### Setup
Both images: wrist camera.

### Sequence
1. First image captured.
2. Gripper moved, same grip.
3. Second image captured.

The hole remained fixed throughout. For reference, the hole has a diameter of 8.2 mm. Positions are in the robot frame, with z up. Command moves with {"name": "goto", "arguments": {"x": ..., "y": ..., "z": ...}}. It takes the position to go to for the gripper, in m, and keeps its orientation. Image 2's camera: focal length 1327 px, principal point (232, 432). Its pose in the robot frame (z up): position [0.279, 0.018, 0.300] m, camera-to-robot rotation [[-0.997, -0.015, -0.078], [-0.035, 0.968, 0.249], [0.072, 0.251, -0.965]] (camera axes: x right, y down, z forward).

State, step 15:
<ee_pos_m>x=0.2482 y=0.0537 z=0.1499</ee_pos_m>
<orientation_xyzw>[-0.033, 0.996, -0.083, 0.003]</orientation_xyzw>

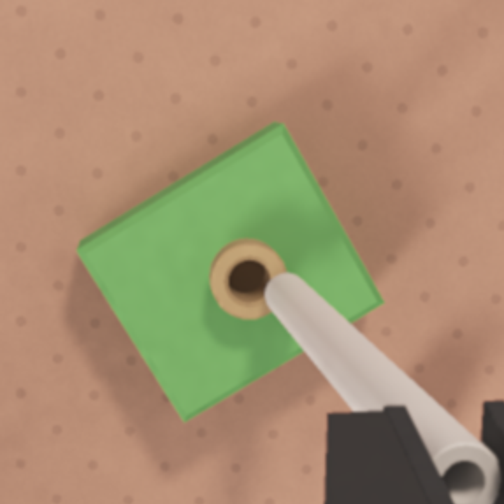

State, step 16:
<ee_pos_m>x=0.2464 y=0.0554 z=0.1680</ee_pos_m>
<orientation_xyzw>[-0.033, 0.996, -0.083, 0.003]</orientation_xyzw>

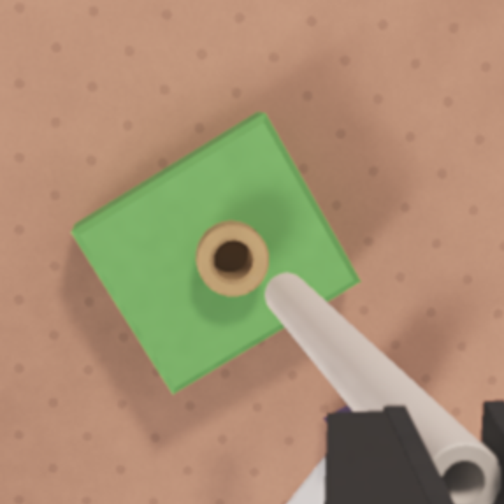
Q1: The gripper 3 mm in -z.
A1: {"name": "goto", "arguments": {"x": 0.2464, "y": 0.0554, "z": 0.1650}}
